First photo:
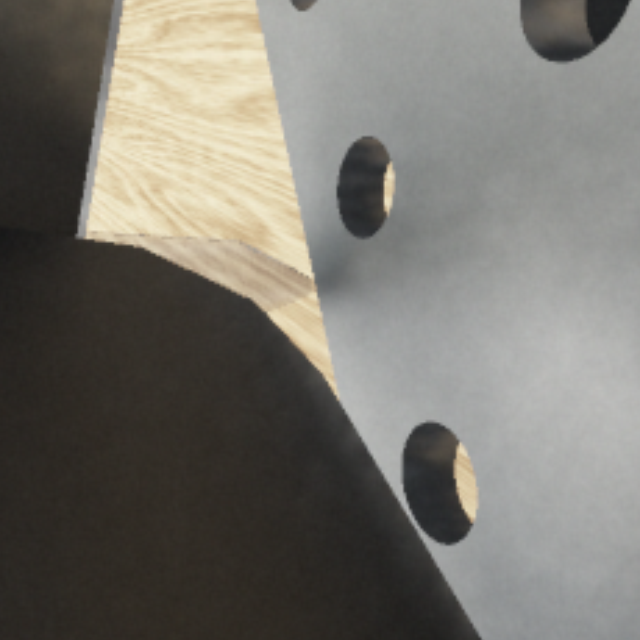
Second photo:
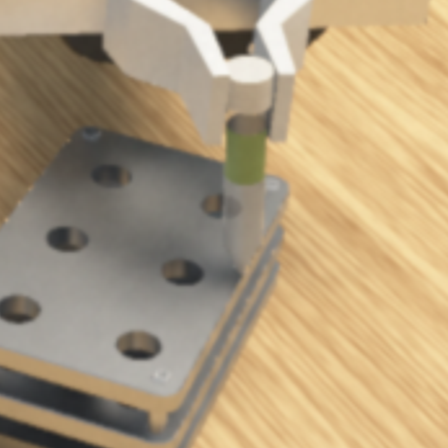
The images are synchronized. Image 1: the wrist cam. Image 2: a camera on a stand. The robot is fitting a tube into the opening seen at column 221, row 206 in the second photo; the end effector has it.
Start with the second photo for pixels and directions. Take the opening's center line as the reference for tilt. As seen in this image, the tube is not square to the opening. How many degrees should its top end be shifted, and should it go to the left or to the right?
5 degrees, to the right

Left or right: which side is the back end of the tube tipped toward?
Left

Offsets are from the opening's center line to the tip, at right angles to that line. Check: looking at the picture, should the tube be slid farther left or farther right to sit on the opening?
Farther left

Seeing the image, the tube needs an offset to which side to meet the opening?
The left

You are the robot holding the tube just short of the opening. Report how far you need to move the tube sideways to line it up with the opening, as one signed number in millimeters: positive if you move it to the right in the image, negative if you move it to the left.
-7.5 mm

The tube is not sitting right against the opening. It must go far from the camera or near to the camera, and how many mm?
Far from the camera, by 28.5 mm.

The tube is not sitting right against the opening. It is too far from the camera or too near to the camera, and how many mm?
Too near to the camera, by 28.5 mm.

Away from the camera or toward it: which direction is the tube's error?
Toward the camera.
